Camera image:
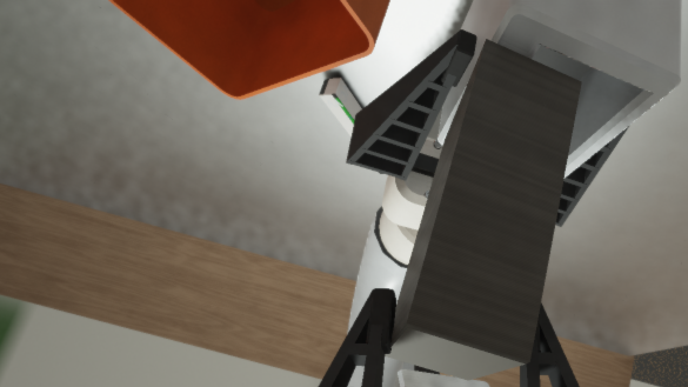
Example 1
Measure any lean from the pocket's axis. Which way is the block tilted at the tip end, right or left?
Right
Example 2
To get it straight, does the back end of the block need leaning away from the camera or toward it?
Away from the camera
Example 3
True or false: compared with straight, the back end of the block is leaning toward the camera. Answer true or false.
true
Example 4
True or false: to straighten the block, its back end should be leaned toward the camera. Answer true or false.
false
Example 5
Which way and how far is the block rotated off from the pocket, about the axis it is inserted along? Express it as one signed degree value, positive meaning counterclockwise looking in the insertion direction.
+5°
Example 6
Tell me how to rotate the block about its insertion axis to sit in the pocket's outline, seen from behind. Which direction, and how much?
Clockwise, 5 degrees
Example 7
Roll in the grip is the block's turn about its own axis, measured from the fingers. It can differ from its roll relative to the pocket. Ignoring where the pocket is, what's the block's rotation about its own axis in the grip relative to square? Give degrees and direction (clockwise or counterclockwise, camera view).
16° clockwise
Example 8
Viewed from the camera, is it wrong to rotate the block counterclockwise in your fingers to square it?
No
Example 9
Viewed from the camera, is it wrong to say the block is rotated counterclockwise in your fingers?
Yes
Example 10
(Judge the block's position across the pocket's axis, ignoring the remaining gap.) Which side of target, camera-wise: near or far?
Near.
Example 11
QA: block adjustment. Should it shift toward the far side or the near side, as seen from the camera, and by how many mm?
Far side, 11 mm
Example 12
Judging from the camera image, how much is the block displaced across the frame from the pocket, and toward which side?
15 mm toward the left
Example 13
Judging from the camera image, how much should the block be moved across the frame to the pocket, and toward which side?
15 mm toward the right
